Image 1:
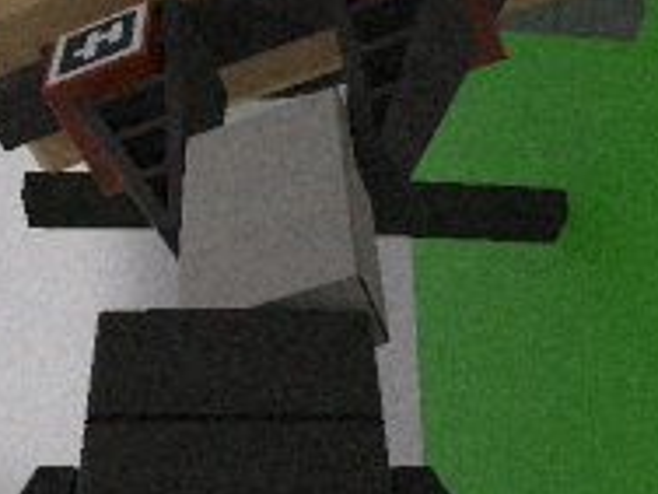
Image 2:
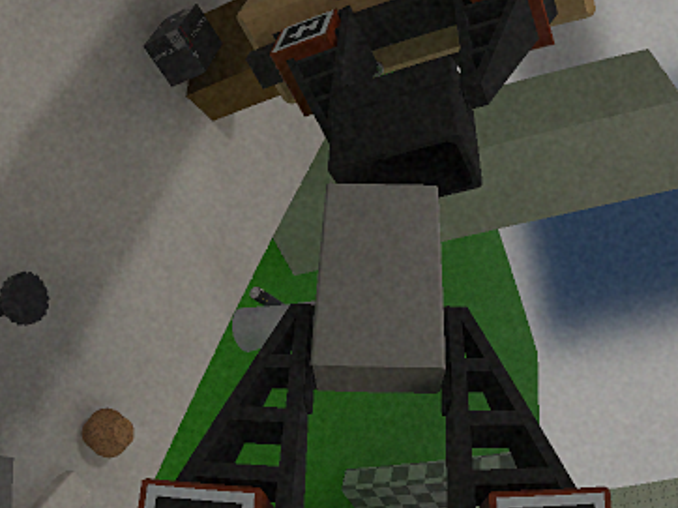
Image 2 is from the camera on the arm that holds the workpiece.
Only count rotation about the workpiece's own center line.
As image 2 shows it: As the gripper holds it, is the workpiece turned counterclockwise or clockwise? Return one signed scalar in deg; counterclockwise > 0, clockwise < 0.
0
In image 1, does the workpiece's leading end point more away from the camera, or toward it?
toward
